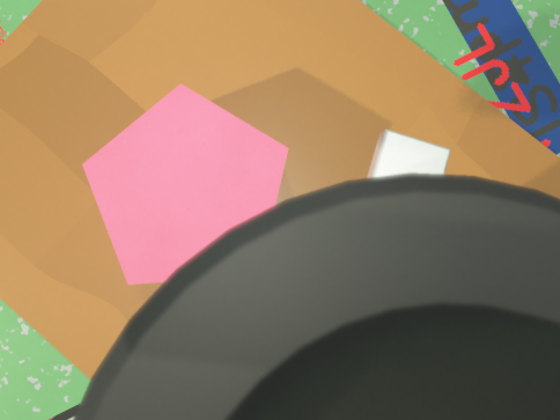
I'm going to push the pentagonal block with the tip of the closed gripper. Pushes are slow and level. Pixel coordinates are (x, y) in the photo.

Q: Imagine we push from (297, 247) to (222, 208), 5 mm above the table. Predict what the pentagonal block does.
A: It slides along with almost no turn.
